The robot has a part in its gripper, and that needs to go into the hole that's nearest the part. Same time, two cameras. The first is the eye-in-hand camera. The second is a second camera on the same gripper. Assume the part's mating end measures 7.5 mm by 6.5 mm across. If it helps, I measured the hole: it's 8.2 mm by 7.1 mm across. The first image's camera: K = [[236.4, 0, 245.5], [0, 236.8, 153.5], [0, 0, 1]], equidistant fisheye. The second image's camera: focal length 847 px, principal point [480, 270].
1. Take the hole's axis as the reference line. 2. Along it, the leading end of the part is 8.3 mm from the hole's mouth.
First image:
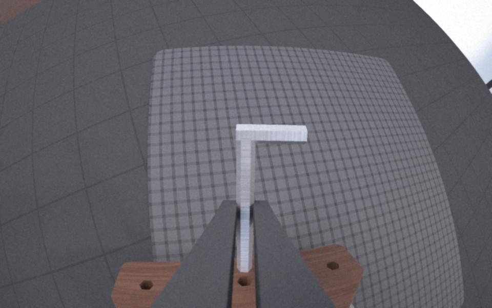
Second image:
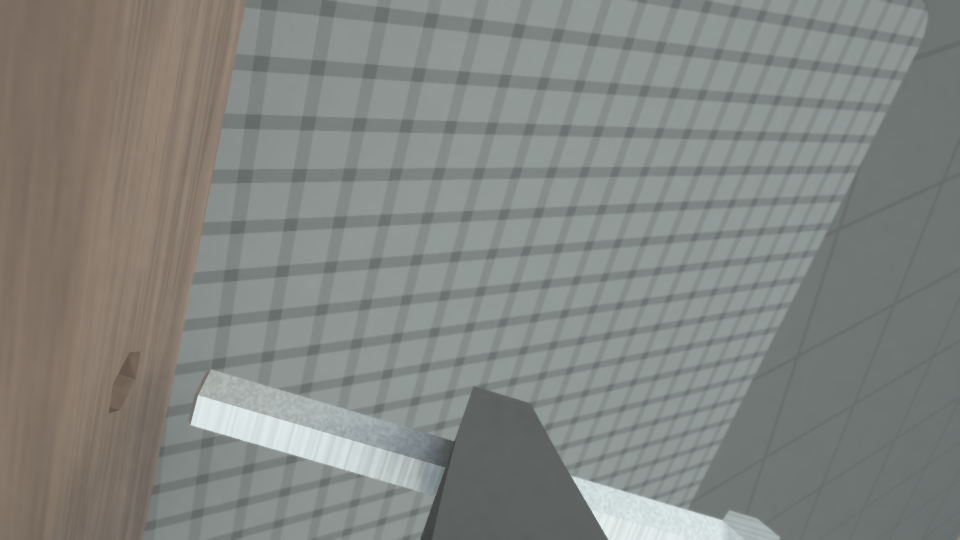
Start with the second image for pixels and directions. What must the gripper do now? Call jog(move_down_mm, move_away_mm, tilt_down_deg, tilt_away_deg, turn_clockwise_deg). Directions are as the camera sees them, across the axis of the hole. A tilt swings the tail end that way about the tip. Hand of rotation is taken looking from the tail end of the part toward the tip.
jog(0.7, -0.8, 0, 0, -10)
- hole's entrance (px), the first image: [244, 281]
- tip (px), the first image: [244, 268]
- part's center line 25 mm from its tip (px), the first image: [244, 227]
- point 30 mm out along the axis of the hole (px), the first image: [245, 235]
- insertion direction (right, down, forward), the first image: [-0.01, 0.97, 0.26]
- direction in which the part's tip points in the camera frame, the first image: [-0.01, 0.97, 0.25]
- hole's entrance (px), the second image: [124, 381]
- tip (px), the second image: [199, 397]
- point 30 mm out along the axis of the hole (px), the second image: [377, 456]
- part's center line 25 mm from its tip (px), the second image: [406, 457]
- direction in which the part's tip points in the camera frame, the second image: [-0.95, -0.30, -0.08]
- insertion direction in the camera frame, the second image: [-0.95, -0.30, -0.08]
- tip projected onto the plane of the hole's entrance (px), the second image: [128, 376]
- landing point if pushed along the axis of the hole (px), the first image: [244, 279]
